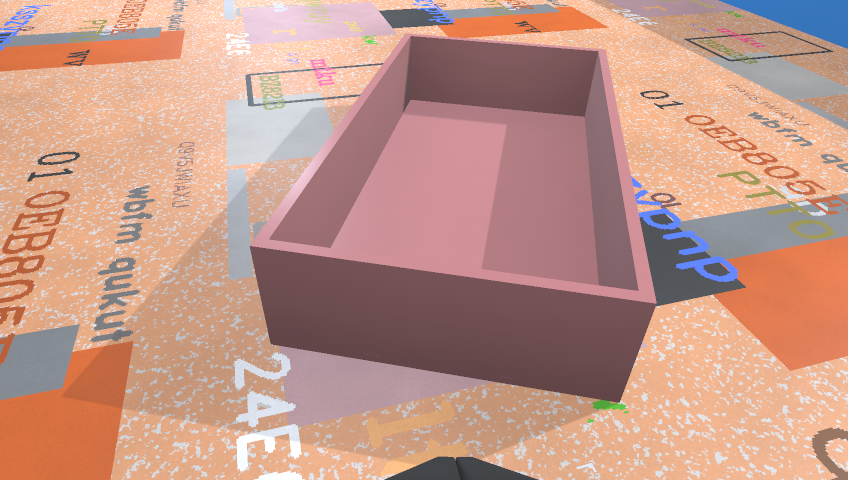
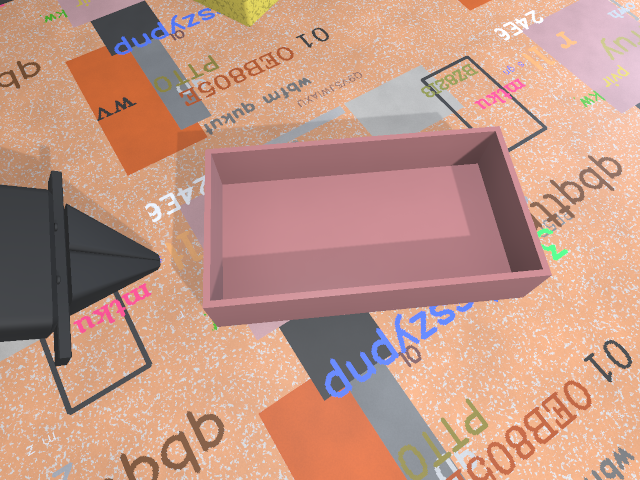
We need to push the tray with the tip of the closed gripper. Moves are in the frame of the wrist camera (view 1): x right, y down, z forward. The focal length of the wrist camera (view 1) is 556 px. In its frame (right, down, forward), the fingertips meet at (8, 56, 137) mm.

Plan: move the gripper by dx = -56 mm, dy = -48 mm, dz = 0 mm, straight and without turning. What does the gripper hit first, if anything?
Nothing

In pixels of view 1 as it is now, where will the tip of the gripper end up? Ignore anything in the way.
(227, 270)

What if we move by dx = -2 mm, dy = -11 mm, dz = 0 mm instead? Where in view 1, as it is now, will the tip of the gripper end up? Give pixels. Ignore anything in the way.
(448, 423)
